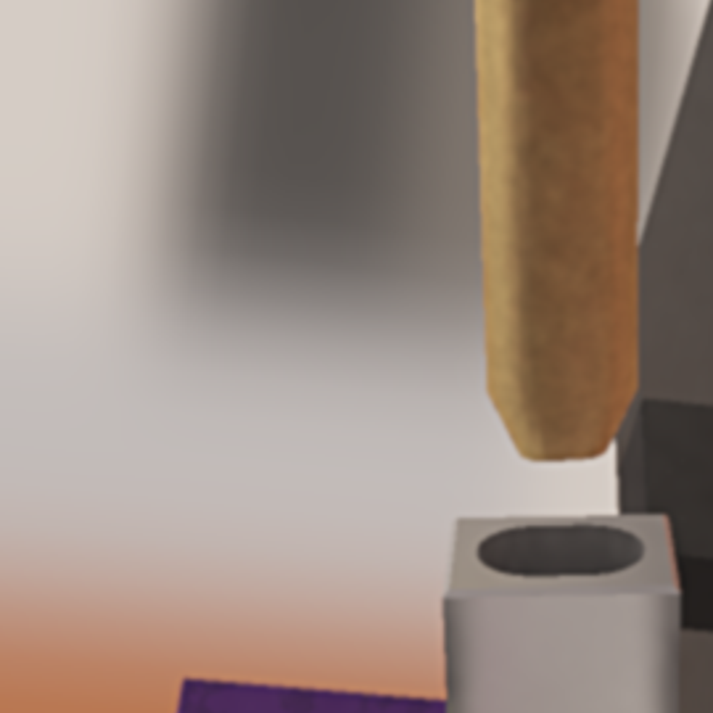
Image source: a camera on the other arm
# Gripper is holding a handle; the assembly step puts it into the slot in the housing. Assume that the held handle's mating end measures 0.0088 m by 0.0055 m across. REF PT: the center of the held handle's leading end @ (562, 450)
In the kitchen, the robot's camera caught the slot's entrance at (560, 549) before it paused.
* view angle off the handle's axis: 67°
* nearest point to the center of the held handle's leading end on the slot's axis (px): (558, 413)
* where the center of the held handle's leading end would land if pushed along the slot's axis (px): (564, 593)
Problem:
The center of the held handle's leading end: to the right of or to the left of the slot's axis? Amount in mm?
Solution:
0.2 mm right
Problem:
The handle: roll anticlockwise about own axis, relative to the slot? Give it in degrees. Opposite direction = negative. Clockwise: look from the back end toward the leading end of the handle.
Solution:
7
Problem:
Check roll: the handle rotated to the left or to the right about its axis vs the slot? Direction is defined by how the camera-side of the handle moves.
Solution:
right
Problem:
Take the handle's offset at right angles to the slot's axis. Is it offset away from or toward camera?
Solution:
Toward
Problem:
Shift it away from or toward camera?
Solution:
Away
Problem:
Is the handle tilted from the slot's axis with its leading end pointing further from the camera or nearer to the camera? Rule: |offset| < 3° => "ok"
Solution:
ok
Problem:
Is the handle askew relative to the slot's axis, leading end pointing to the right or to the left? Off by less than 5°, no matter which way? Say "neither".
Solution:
neither
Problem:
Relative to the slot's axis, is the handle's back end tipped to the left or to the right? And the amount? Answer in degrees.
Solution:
0°
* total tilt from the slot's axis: 1°
